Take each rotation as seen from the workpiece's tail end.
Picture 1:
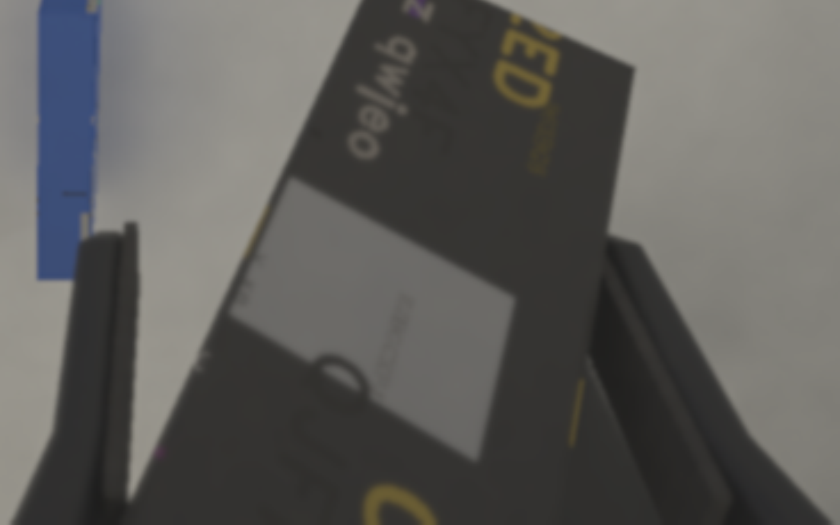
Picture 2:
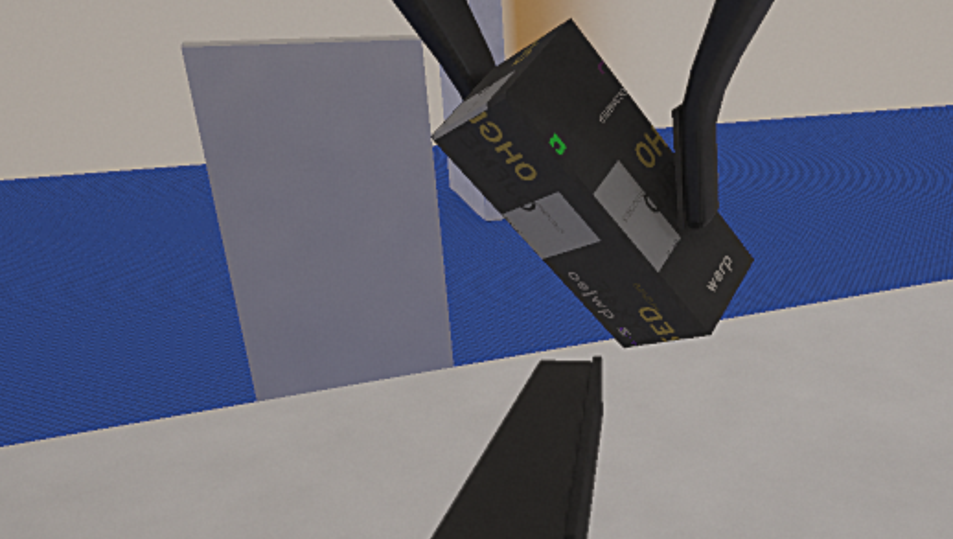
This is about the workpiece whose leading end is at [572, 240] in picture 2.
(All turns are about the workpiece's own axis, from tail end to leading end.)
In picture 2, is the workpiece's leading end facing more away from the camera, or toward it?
Toward
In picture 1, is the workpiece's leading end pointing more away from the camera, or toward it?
Away
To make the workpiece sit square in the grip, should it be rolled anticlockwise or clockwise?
Anticlockwise
